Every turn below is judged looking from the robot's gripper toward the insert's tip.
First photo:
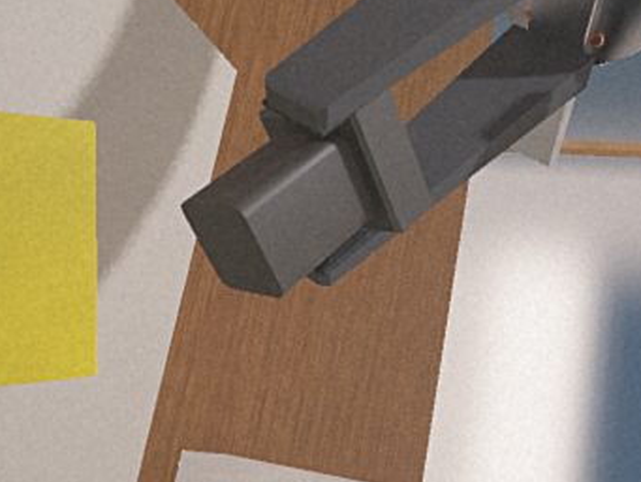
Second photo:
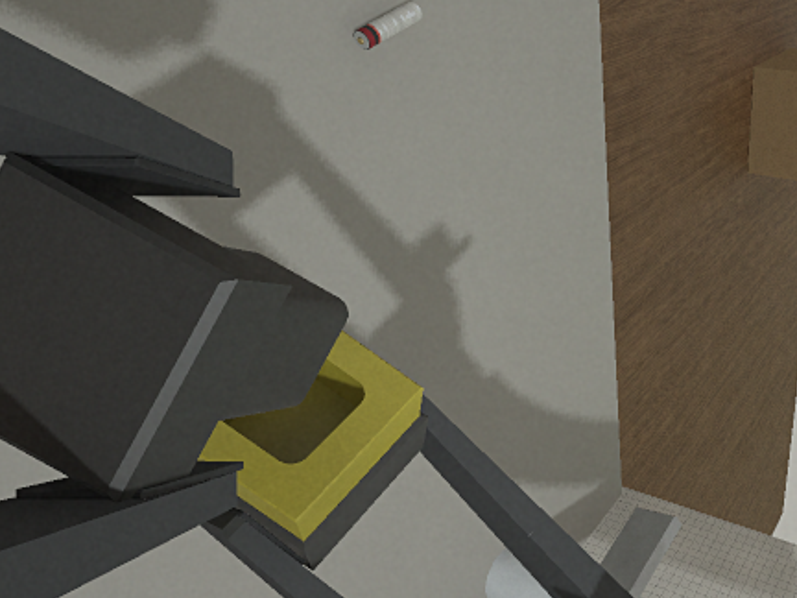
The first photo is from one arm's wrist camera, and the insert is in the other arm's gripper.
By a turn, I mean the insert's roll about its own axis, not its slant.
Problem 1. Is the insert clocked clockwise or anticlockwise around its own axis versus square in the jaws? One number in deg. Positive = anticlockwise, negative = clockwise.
-29

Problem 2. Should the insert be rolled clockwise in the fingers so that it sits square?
No

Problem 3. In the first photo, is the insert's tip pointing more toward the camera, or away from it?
Toward
